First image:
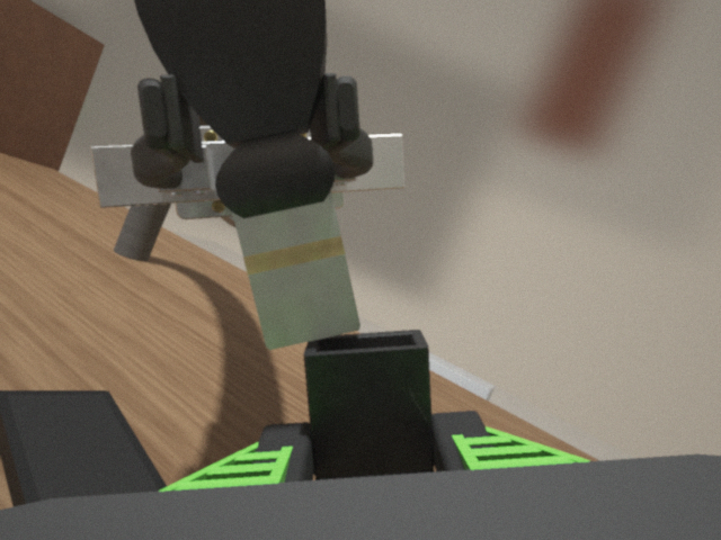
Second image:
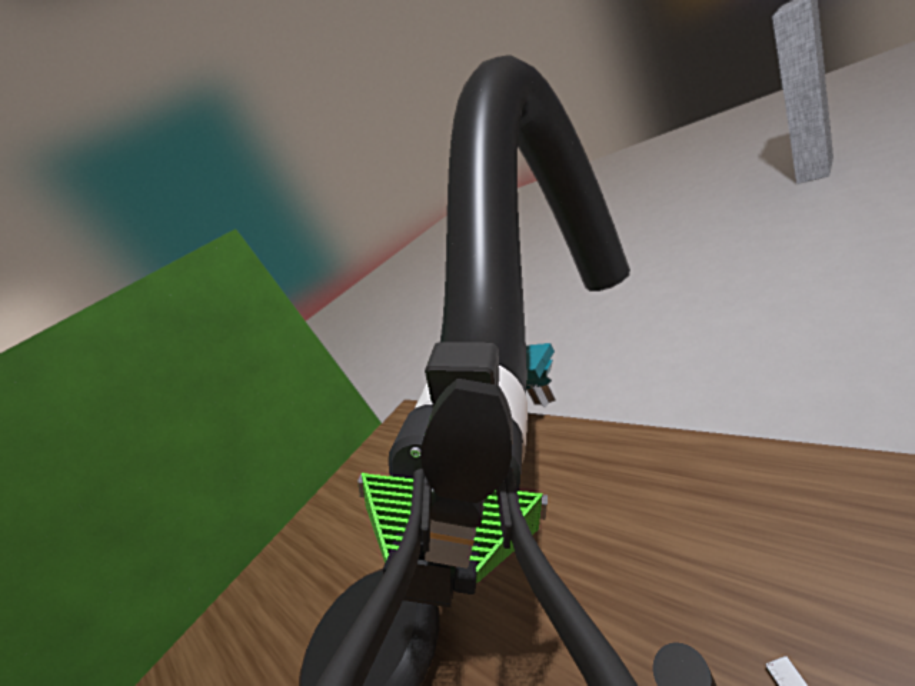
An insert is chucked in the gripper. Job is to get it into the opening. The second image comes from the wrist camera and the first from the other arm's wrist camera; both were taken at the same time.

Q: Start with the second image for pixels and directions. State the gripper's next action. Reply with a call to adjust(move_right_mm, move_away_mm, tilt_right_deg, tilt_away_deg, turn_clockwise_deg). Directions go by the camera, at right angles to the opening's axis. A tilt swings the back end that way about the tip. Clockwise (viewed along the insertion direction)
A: adjust(-7.6, 3.8, -8, 2, 3)

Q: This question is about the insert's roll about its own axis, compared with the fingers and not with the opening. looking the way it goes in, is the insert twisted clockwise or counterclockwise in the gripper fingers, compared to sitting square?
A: clockwise

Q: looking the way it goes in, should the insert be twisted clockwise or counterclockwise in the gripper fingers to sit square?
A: counterclockwise

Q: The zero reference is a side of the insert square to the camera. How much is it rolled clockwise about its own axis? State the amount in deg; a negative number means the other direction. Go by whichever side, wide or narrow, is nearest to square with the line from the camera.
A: -1
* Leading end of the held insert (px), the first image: [315, 335]
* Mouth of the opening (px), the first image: [365, 341]
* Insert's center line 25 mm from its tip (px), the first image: [280, 188]
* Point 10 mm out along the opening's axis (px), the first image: [361, 282]
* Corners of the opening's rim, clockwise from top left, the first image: [318, 339], [411, 332], [416, 344], [315, 351]
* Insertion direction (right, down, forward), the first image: [0.07, 0.99, 0.15]
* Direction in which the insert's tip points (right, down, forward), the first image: [0.21, 0.97, 0.15]
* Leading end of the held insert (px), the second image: [447, 557]
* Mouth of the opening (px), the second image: [426, 552]
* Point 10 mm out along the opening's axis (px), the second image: [424, 533]
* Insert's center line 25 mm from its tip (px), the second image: [455, 510]
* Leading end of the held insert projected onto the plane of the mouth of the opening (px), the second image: [447, 559]
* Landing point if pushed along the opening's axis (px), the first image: [315, 342]

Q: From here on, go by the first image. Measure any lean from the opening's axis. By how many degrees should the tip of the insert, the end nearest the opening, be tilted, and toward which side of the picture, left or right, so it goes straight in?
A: 8° to the left

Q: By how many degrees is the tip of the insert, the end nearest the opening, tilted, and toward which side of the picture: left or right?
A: 8° to the right

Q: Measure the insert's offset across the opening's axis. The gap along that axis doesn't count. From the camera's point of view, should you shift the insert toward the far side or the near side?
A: The near side

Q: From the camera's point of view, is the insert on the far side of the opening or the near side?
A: The far side

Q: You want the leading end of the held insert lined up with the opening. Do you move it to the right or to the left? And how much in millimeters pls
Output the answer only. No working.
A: Right, 8.3 mm

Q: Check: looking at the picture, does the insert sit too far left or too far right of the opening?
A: Too far left
